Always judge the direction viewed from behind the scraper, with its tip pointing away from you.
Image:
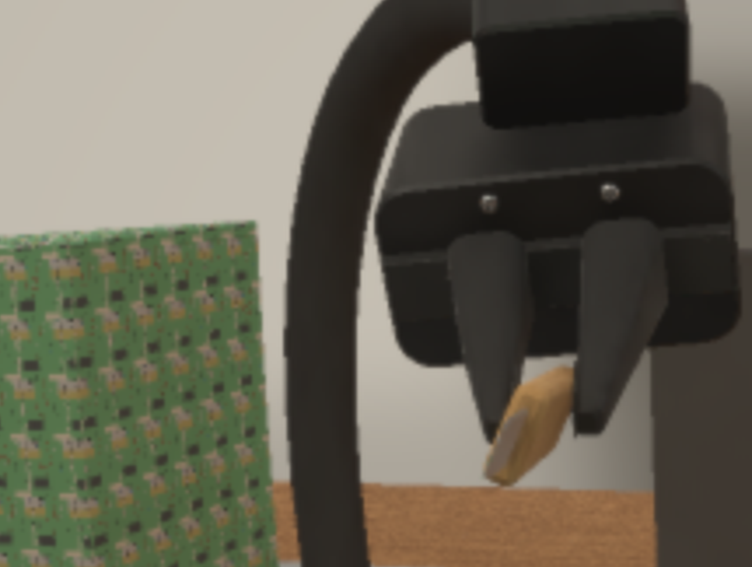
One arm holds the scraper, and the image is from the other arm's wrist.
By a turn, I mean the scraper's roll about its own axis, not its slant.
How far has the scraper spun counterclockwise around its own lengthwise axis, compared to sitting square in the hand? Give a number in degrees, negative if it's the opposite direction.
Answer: 29
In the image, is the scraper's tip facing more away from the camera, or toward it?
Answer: Toward
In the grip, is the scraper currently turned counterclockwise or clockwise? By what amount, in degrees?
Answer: Counterclockwise, 29°
